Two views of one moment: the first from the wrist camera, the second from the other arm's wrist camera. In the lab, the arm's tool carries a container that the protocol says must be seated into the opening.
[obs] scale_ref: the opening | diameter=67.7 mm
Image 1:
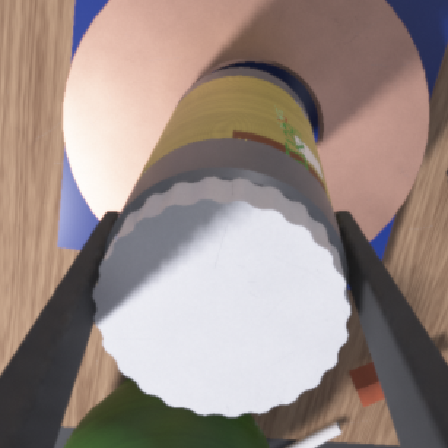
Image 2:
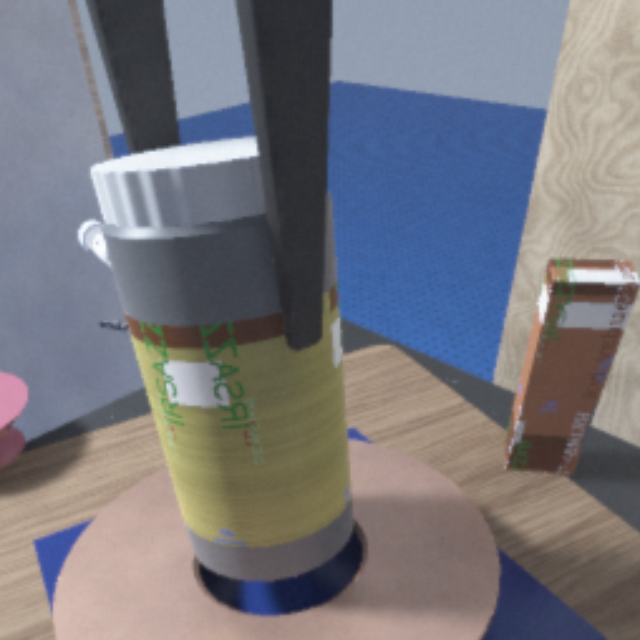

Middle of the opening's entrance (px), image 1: (249, 130)
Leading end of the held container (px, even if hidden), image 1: (240, 135)
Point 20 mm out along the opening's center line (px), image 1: (251, 146)
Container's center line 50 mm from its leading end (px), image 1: (235, 180)
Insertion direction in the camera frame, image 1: [0.00, -0.33, 0.94]
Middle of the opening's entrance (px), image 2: (280, 551)
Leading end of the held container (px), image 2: (272, 530)
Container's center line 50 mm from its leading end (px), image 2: (252, 416)
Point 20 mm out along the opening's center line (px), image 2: (274, 512)
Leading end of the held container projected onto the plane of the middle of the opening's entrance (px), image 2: (274, 544)
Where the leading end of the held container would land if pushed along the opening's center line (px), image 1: (239, 129)
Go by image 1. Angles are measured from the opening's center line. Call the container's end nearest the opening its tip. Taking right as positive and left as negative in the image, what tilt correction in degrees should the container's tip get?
-3°
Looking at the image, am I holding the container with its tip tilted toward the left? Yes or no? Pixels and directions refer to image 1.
No
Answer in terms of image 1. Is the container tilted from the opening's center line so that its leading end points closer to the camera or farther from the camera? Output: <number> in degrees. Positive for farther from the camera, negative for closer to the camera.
1
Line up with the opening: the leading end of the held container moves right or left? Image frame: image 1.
Right
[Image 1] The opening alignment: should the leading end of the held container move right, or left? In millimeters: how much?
Right, 4.7 mm
